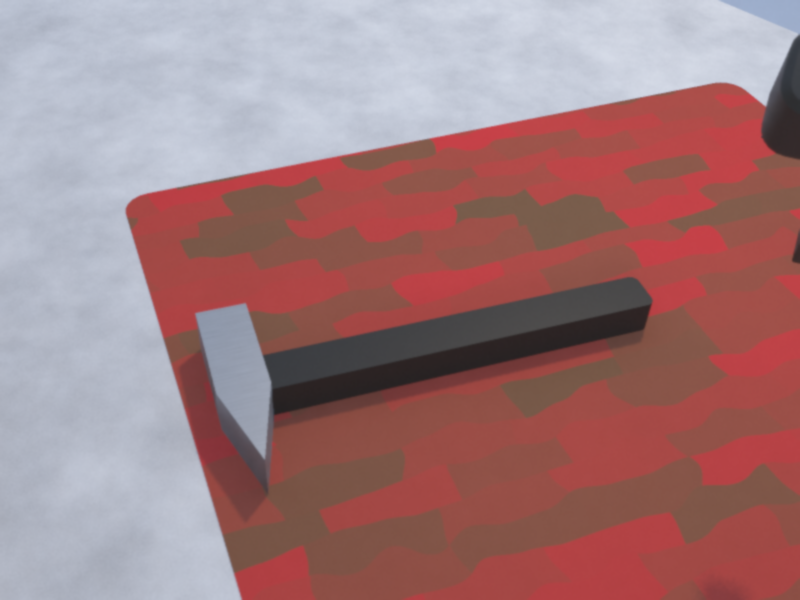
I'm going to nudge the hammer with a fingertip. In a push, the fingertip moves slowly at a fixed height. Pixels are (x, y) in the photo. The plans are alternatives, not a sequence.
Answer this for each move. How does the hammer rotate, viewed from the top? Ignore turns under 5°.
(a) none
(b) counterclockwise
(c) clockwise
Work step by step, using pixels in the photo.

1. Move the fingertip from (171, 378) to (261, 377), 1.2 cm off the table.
Center of mass: (267, 376)
Looking along the push, its line passes 0.1 cm left of the center of mass.
That leaves almost no lever to turn it.
Answer: a

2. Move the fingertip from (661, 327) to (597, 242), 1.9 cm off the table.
Center of mass: (267, 376)
Looking along the push, its line passes 22.3 cm right of the center of mass.
Pushing on the right turns it counterclockwise.
Answer: b

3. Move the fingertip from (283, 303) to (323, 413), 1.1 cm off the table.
Center of mass: (267, 376)
Looking along the push, its line passes 2.2 cm left of the center of mass.
Pushing on the left turns it clockwise.
Answer: c

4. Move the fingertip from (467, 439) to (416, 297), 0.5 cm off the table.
Center of mass: (267, 376)
Looking along the push, its line passes 9.7 cm right of the center of mass.
Pushing on the right turns it counterclockwise.
Answer: b

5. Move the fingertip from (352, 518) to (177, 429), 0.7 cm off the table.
Center of mass: (267, 376)
Looking along the push, its line passes 5.0 cm left of the center of mass.
Pushing on the left turns it clockwise.
Answer: c

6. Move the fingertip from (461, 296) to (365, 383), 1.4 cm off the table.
Center of mass: (267, 376)
Looking along the push, its line passes 4.4 cm left of the center of mass.
Pushing on the left turns it clockwise.
Answer: c

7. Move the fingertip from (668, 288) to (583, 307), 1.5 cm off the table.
Center of mass: (267, 376)
Looking along the push, its line passes 0.1 cm left of the center of mass.
That leaves almost no lever to turn it.
Answer: a

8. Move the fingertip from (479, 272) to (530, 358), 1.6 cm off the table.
Center of mass: (267, 376)
Looking along the push, its line passes 14.1 cm left of the center of mass.
Pushing on the left turns it clockwise.
Answer: c
